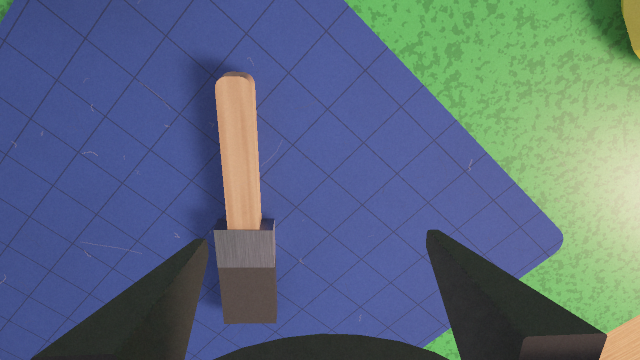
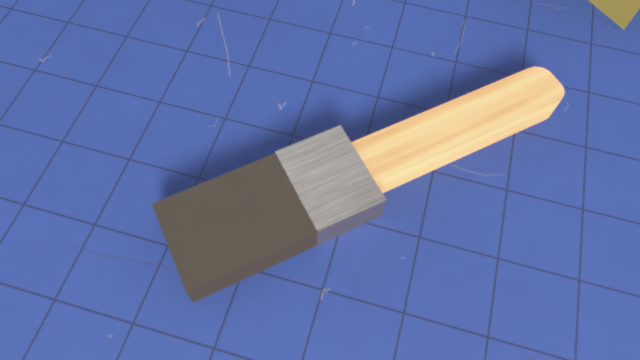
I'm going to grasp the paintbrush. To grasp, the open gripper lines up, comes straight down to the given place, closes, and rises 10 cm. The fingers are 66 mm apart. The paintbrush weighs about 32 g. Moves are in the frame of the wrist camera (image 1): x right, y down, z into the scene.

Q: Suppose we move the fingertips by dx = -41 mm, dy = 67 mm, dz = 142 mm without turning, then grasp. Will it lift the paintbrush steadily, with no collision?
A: Yes

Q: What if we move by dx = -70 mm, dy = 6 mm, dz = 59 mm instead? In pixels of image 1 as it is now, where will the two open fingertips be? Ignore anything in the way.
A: [85, 237] and [235, 231]

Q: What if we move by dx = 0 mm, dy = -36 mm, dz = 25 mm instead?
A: [226, 134] and [408, 128]

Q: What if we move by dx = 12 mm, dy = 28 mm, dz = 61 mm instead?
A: [271, 286] and [417, 280]
